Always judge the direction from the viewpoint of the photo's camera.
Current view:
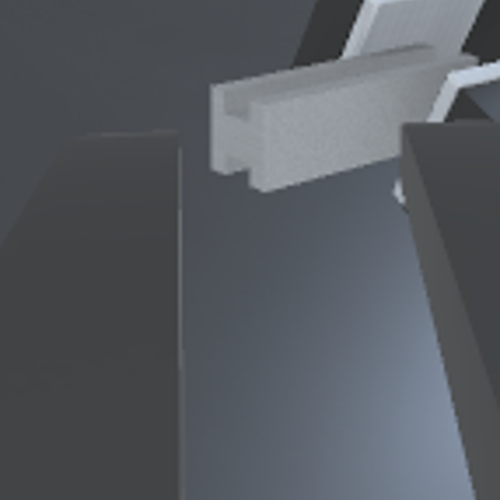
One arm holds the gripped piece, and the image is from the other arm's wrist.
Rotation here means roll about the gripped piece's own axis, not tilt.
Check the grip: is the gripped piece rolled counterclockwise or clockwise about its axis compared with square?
counterclockwise
